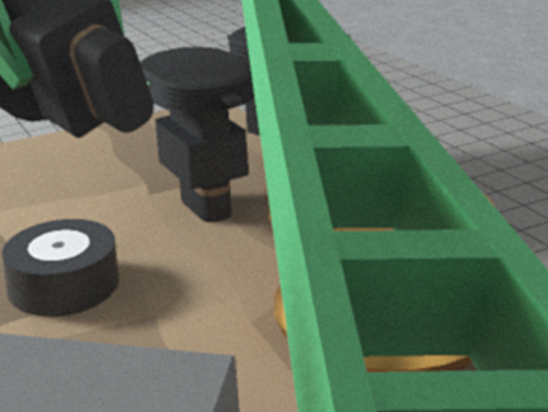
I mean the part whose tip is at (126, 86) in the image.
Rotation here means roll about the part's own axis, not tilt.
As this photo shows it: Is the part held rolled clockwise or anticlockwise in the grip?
Anticlockwise

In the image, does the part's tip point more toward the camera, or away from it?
Toward

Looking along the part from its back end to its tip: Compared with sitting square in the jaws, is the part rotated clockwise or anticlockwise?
Clockwise
